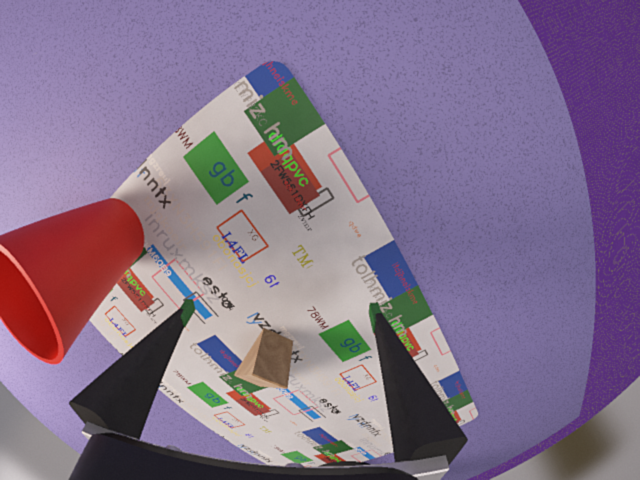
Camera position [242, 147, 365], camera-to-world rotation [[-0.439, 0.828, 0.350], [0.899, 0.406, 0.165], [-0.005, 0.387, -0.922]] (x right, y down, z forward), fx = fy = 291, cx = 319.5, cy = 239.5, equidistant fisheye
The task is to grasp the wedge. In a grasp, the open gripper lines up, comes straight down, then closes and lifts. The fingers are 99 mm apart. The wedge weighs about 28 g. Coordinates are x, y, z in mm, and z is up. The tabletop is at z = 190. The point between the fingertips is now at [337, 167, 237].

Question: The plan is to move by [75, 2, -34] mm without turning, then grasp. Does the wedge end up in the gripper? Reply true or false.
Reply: true

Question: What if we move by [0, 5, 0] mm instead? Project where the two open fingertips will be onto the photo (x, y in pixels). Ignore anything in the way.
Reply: [203, 308] and [376, 310]

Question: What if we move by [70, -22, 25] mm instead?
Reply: [137, 382] and [279, 401]

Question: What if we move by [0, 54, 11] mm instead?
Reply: [277, 353] and [447, 347]
